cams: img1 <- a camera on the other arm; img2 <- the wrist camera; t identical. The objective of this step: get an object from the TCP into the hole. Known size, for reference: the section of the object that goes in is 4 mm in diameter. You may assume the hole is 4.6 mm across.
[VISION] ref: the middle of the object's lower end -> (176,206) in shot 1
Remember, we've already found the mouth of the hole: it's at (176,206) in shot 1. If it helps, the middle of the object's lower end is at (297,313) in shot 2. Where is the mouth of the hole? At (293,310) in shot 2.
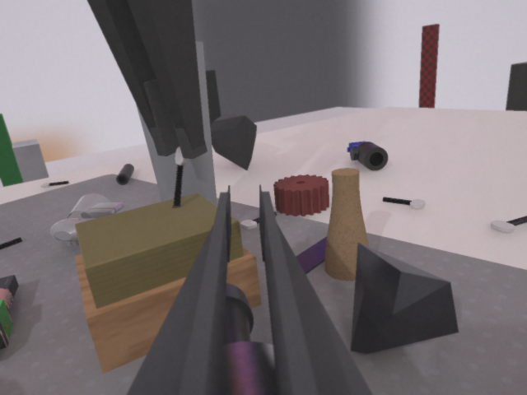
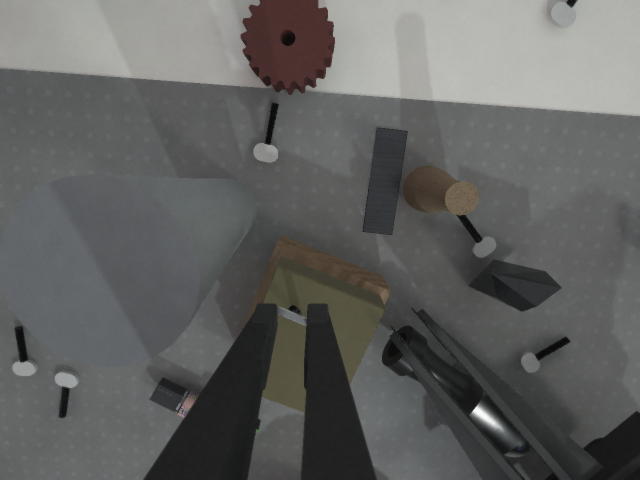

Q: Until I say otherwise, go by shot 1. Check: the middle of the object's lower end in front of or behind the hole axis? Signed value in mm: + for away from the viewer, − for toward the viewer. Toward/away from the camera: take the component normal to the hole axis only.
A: -2.1

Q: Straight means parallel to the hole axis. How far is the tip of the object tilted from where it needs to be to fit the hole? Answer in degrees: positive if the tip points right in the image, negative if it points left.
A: -15°

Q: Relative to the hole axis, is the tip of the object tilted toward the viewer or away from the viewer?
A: Toward

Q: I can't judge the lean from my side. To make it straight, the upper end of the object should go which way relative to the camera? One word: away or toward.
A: toward

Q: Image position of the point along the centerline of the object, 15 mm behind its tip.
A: (179,176)

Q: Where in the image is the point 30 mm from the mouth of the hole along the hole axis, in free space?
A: (165,148)

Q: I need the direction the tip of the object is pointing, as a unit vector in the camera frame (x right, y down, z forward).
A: [-0.10, 0.99, 0.05]

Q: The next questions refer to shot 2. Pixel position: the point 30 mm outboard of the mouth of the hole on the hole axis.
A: (287,340)

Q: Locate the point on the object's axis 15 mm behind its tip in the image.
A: (294,314)

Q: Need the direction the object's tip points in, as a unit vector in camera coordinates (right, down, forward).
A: [0.02, 0.15, 0.99]

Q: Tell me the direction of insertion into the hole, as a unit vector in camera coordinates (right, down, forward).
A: [0.00, -0.20, 0.98]

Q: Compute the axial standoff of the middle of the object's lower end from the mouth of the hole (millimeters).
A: 1.0 mm

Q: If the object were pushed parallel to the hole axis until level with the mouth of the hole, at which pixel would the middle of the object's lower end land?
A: (297,312)

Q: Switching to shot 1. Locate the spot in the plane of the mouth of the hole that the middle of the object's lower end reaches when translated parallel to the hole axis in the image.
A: (177,207)
